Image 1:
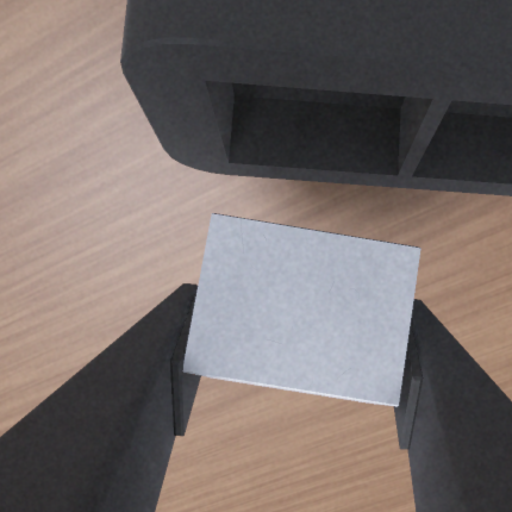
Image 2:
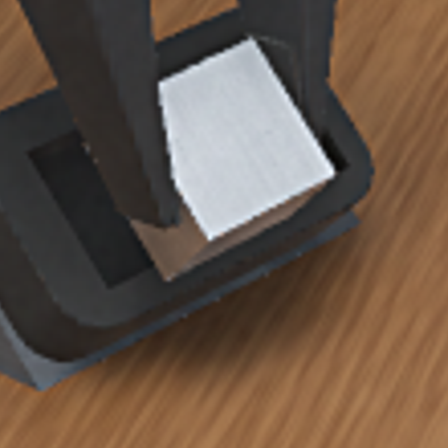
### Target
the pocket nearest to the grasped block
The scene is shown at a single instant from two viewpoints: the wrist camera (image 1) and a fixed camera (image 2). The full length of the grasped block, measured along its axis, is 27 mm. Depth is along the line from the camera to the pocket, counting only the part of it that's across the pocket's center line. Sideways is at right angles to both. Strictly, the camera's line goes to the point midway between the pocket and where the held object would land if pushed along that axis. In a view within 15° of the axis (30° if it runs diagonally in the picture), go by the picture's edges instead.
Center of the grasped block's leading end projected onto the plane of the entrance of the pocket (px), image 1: [320, 150]
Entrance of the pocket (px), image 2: [128, 190]

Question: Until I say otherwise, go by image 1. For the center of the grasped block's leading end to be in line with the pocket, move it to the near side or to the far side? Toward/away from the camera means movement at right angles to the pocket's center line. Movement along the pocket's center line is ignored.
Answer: Near side

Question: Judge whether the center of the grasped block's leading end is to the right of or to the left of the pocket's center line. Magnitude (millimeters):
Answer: 1.1 mm right
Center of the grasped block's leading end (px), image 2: [187, 181]
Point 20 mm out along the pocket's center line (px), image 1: [309, 239]
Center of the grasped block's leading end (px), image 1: [313, 252]
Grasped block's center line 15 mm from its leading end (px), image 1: [301, 328]
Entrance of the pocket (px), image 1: [316, 135]
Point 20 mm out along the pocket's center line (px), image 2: [165, 156]
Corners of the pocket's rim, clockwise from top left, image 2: [25, 152], [148, 96], [228, 228], [108, 289]
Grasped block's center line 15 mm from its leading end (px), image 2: [211, 157]
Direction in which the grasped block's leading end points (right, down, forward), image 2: [-0.42, 0.38, 0.82]
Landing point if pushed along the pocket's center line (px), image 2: [148, 216]
